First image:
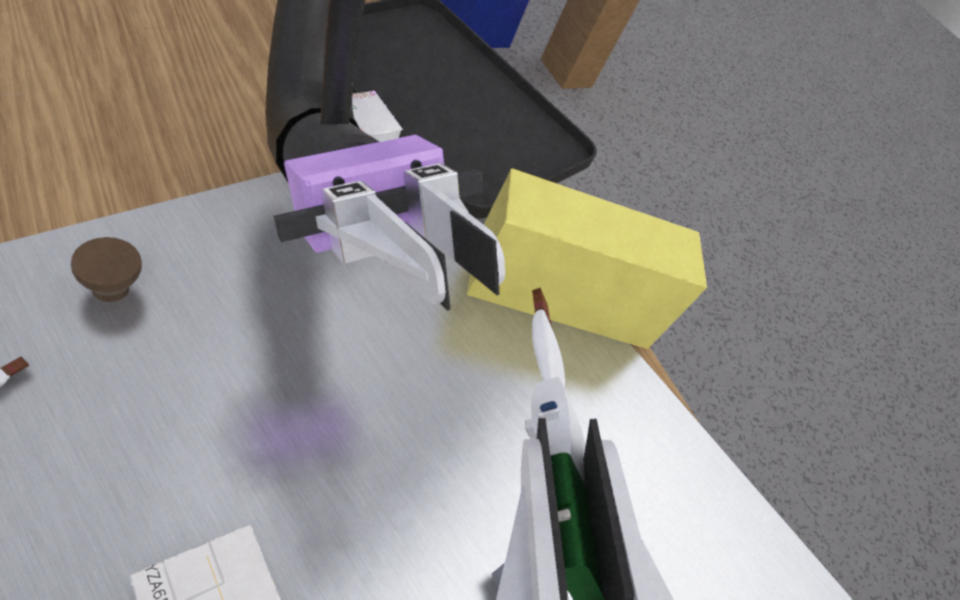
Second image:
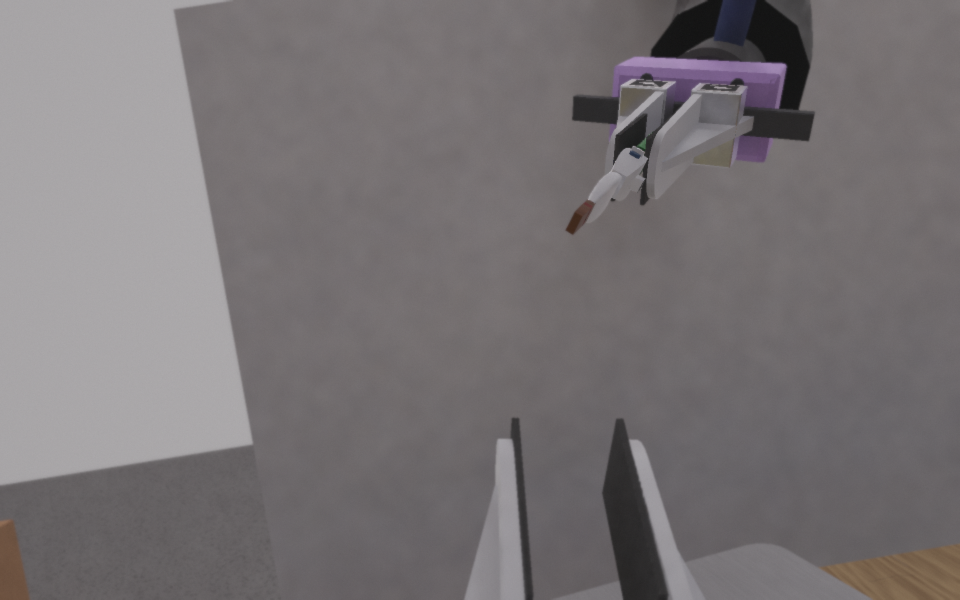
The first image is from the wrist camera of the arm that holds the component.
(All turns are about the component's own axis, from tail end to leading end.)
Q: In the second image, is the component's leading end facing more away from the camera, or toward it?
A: Toward
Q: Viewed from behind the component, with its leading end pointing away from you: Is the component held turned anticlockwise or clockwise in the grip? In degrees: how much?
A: 23 degrees anticlockwise
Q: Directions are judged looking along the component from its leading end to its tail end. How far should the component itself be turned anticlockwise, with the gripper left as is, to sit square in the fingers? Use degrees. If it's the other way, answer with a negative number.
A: +23
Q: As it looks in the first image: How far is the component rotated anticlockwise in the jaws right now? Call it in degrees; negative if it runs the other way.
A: +23
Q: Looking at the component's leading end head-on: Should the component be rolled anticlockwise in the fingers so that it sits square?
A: Yes
